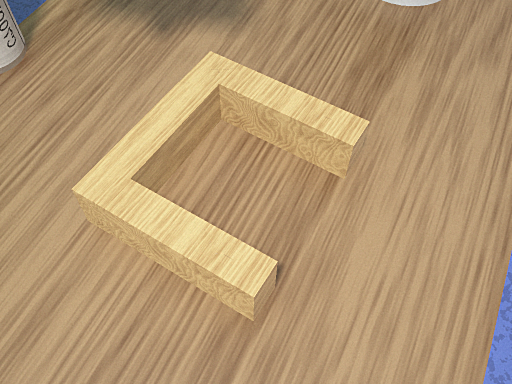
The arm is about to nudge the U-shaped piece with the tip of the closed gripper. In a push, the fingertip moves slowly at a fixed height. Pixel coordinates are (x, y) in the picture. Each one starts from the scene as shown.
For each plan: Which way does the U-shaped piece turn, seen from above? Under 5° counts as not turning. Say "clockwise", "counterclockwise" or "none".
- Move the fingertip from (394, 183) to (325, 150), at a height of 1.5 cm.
counterclockwise
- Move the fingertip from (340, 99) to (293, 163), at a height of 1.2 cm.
clockwise
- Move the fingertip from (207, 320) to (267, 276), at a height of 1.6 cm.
counterclockwise
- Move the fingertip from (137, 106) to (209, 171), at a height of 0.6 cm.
none
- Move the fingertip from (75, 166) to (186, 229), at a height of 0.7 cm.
counterclockwise
